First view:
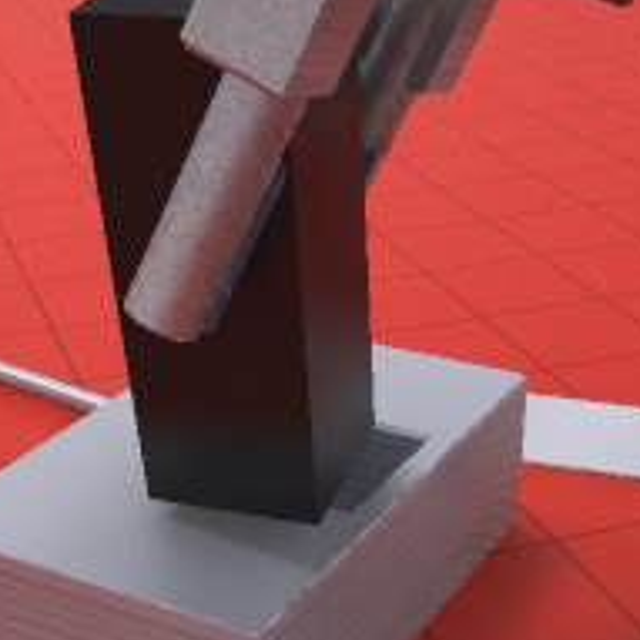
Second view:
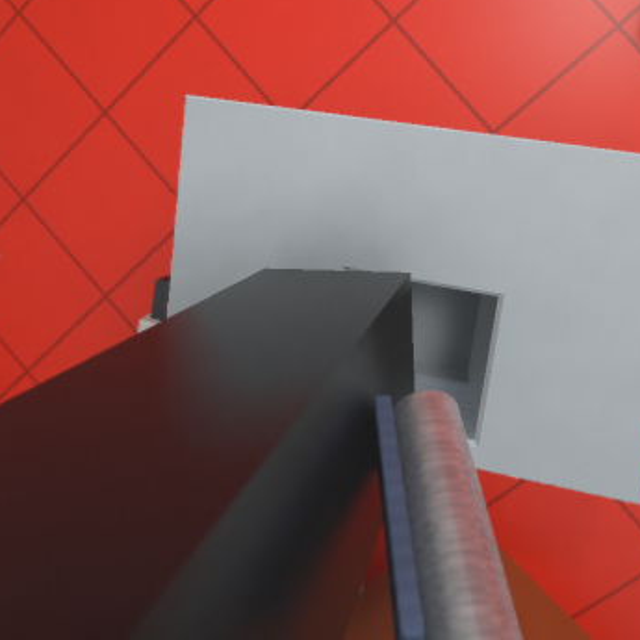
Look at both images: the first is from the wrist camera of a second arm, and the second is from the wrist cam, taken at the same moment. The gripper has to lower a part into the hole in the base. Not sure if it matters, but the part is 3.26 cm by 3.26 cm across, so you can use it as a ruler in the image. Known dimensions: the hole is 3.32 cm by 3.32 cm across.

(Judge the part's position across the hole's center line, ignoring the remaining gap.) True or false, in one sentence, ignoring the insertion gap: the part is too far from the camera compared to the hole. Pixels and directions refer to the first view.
False, it is not too far from the camera.
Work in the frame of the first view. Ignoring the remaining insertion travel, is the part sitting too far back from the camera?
No.
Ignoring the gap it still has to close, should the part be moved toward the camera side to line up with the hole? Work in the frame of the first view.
No
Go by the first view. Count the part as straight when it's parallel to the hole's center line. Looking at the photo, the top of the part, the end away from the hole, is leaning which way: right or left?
left
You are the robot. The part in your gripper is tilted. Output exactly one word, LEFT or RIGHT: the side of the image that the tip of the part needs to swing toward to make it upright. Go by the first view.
LEFT
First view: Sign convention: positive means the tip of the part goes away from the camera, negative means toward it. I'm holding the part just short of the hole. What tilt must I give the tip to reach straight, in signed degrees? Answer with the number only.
-6
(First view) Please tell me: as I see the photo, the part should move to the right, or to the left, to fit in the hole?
To the right
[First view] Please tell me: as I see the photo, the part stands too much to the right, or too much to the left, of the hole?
Too much to the left
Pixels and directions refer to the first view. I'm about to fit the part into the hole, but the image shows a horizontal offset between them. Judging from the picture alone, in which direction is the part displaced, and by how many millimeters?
Left, 9.4 mm.
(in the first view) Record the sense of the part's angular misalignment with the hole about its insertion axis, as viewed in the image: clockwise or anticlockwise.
anticlockwise
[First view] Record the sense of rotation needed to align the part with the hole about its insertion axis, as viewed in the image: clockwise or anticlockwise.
clockwise
